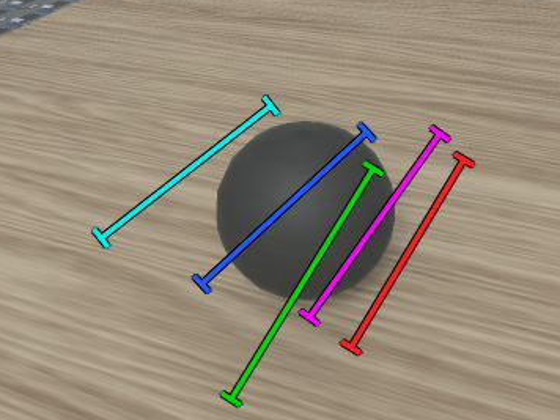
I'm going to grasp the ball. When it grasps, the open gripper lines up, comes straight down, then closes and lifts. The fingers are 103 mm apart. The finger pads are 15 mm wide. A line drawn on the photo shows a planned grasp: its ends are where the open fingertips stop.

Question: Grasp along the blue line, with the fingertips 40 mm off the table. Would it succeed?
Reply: Yes
